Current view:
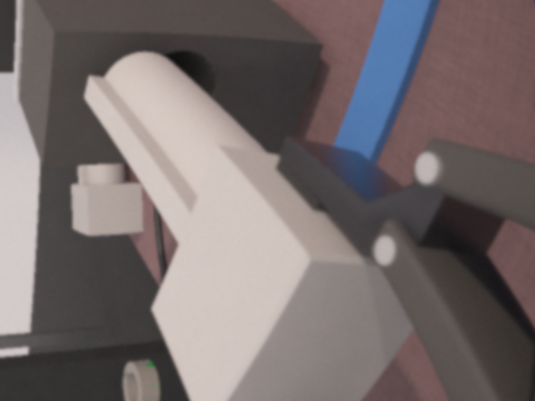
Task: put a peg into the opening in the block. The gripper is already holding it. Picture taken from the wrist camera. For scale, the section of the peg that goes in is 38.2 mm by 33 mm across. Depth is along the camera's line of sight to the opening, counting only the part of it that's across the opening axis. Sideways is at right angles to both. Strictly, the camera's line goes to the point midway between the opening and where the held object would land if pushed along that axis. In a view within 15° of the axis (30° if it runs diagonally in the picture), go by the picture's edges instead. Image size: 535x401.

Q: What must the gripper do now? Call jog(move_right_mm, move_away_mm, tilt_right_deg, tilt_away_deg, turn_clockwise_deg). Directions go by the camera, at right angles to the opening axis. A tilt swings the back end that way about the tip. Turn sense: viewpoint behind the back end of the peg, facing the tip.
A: jog(11.7, 15.5, -5, 7, -9)
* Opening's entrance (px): (176, 91)
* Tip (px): (141, 94)
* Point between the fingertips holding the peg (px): (273, 259)
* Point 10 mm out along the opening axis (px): (186, 105)
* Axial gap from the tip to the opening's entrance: 9.0 mm
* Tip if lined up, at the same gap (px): (185, 104)
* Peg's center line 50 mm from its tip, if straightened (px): (195, 182)
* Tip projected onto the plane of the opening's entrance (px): (133, 82)
